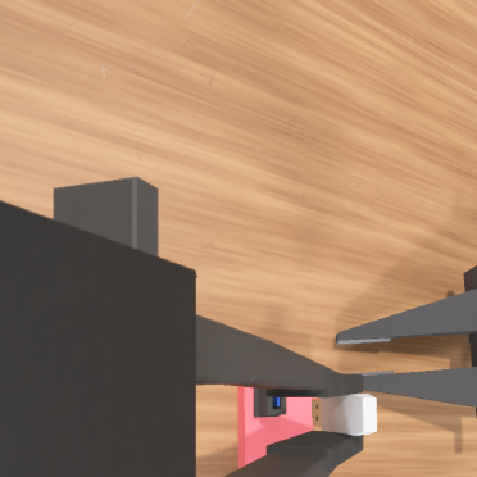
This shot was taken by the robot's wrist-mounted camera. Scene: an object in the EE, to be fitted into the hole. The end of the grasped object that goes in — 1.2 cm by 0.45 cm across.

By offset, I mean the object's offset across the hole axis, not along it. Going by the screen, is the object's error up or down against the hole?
The error is down on the screen.

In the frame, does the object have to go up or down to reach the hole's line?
It has to go up in the frame.

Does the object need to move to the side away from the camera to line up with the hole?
No

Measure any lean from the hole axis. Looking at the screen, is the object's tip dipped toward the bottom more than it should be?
Yes
